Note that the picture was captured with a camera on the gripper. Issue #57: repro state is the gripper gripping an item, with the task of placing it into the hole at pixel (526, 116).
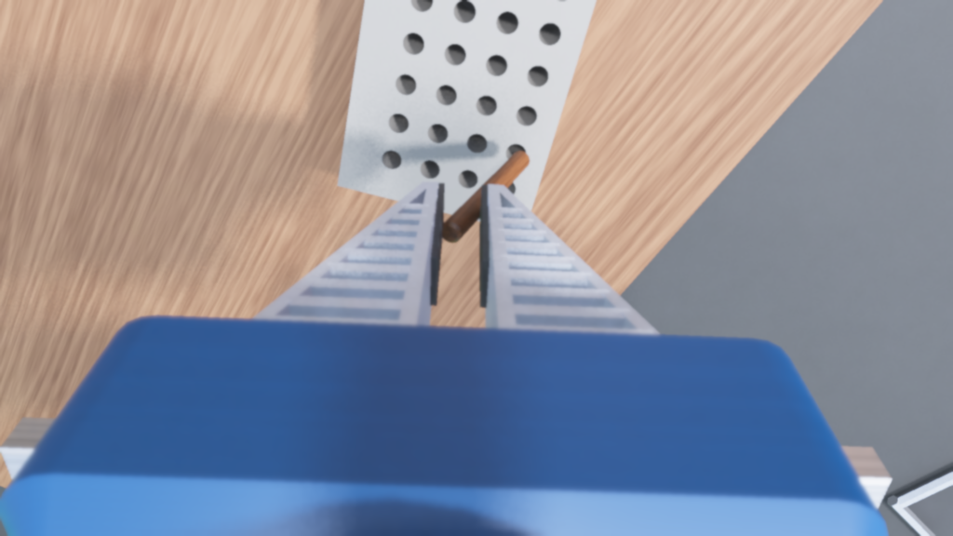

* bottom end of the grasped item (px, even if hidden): [521, 159]
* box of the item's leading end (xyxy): [515, 152, 528, 165]
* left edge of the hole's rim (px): [516, 115]
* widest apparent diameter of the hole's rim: 21 px
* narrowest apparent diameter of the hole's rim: 20 px
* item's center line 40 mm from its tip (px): [461, 221]
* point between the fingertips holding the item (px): [462, 205]
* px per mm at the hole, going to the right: 3.9
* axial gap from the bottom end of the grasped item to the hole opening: 9.8 mm
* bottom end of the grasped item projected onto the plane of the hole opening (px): [522, 144]
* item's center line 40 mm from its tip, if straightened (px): [515, 234]
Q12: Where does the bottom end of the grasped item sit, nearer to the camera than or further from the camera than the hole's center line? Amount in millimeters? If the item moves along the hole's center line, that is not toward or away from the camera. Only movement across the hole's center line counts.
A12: further, 7.8 mm
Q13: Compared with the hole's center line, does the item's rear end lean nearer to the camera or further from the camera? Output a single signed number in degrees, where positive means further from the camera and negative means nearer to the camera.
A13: -2
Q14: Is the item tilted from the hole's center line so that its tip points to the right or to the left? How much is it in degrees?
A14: right, 16 deg
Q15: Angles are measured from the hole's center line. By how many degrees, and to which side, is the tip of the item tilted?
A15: 16° to the right
